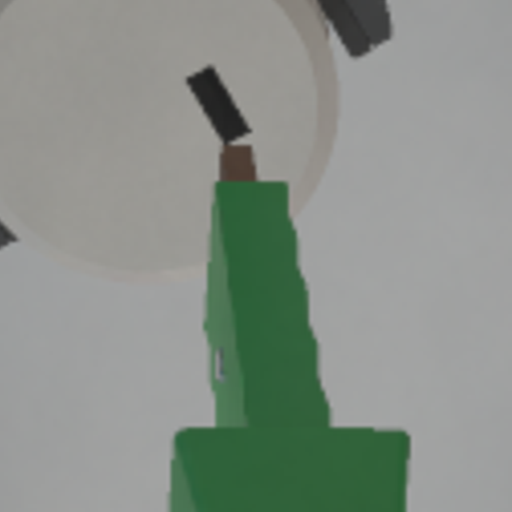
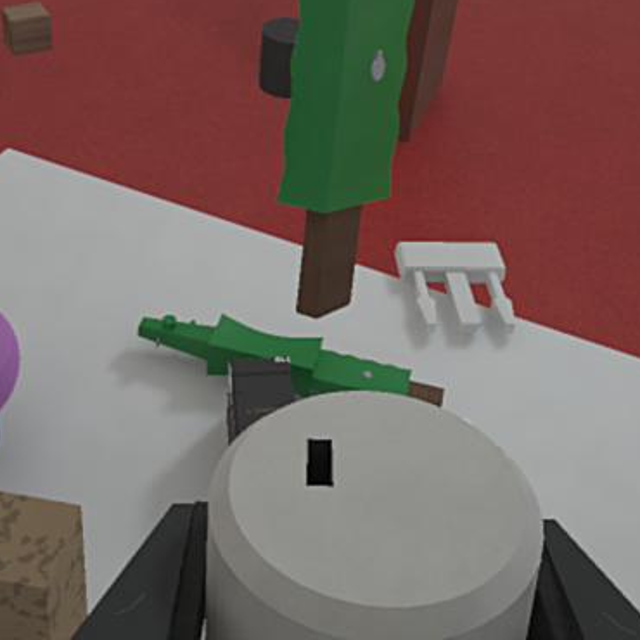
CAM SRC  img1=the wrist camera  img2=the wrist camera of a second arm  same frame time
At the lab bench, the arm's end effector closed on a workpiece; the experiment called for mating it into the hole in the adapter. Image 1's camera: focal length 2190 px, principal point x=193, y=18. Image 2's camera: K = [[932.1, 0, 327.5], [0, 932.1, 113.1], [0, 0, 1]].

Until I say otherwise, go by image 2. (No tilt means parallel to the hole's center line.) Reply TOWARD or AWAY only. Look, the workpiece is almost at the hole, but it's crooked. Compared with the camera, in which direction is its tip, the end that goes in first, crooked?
TOWARD
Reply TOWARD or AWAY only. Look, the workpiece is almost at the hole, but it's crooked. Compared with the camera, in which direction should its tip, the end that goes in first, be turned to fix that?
AWAY
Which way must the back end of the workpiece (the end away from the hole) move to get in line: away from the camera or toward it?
Toward it
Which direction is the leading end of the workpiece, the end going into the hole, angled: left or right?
left
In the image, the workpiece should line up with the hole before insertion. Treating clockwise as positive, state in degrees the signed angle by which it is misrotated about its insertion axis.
+33°
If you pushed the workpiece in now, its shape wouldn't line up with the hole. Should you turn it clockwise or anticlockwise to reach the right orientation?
Turn it anticlockwise.
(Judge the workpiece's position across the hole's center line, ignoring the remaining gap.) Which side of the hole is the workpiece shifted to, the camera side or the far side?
The far side, 1.1 mm.
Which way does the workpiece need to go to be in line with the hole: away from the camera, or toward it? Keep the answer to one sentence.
It needs to go toward the camera.
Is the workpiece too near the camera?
No
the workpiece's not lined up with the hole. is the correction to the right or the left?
to the right
